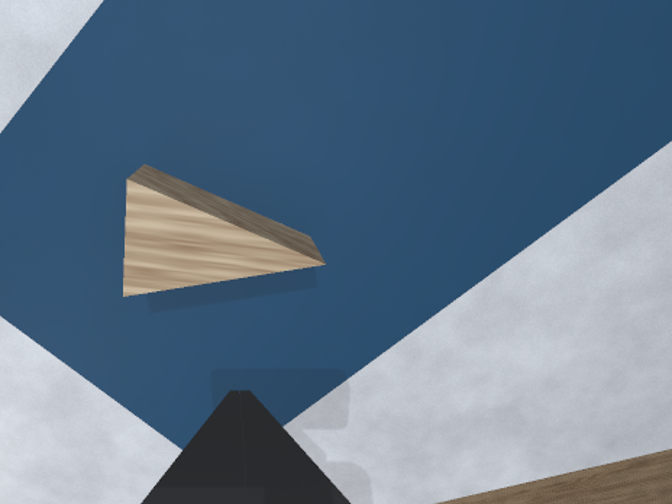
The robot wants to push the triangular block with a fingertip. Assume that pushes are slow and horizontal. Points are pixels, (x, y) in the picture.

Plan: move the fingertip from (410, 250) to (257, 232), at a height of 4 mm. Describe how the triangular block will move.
It slides along with almost no turn.
